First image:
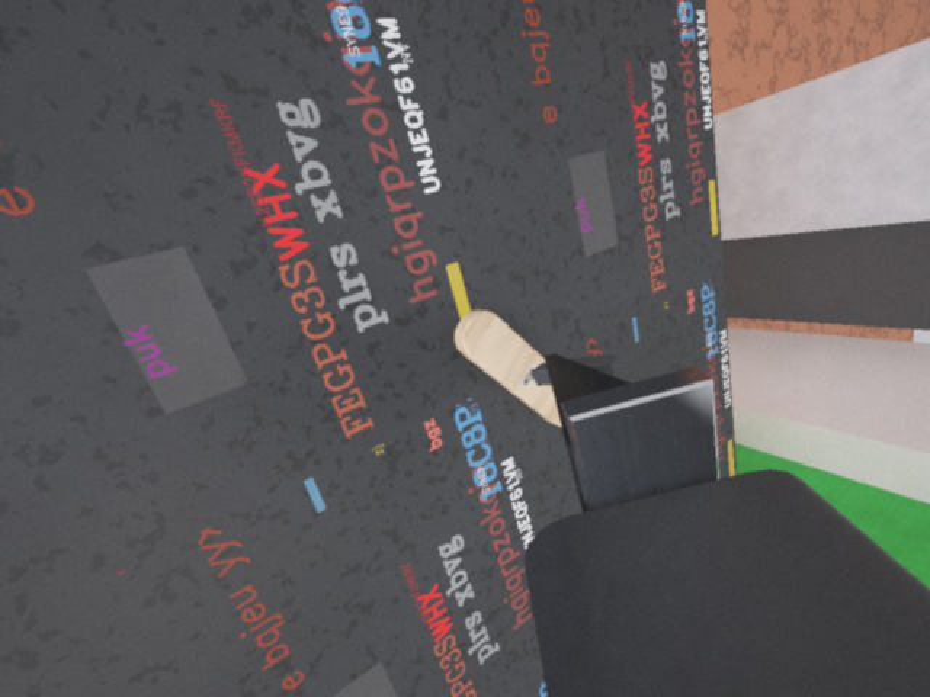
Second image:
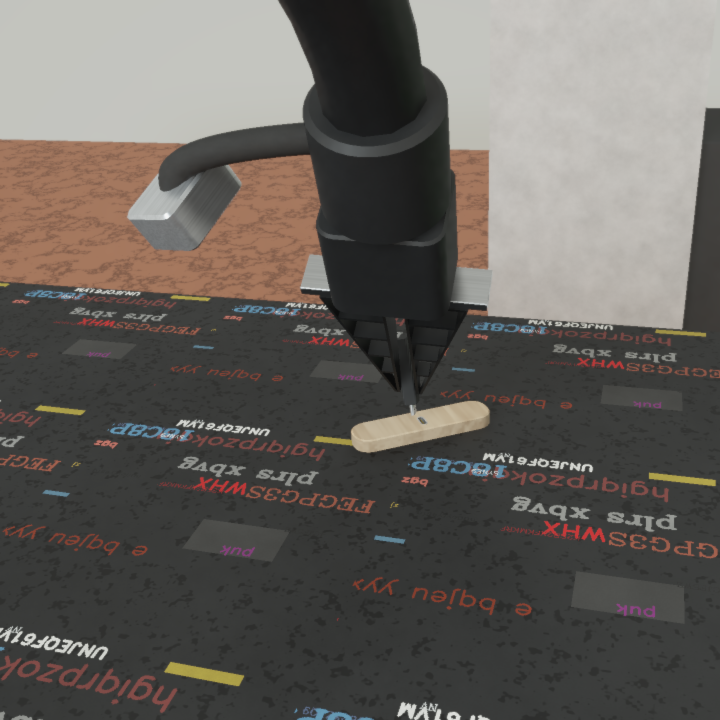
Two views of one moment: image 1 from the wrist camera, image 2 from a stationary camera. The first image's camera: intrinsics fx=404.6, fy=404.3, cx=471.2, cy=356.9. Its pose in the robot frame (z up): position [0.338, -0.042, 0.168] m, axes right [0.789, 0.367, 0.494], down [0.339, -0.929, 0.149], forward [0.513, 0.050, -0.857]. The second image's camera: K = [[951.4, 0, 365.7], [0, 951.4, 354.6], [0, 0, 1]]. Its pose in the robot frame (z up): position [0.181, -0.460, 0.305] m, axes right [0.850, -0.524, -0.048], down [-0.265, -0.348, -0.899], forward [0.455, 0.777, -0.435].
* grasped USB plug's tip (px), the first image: [529, 375]
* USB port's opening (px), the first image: [529, 376]
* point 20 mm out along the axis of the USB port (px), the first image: [555, 385]
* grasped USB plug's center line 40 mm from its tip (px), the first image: [599, 368]
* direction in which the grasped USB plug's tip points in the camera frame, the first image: [-0.60, 0.10, 0.79]
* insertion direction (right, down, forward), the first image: [-0.49, -0.15, 0.86]
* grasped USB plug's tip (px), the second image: [413, 413]
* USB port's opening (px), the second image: [422, 420]
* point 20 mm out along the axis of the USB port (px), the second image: [421, 392]
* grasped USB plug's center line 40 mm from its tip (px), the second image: [403, 351]
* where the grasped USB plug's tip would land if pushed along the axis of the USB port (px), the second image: [414, 423]
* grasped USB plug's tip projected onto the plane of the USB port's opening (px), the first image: [520, 372]

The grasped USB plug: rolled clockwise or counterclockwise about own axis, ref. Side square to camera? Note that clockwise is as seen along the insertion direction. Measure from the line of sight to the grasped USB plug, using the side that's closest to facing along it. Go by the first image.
counterclockwise

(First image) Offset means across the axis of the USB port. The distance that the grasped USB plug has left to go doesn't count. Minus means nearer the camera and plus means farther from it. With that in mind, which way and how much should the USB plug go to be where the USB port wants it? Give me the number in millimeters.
+5.9 mm

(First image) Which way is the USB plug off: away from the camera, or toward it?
toward

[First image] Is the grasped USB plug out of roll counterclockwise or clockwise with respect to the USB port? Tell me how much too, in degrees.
clockwise, 31°

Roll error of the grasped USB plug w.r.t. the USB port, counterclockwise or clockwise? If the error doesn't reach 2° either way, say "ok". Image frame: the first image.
clockwise

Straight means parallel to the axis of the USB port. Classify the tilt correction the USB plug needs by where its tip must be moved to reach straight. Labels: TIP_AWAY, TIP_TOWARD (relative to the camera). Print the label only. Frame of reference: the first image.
TIP_AWAY

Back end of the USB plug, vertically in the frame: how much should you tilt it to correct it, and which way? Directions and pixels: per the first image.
16°, down

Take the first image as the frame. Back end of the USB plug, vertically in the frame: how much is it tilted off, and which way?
16°, up
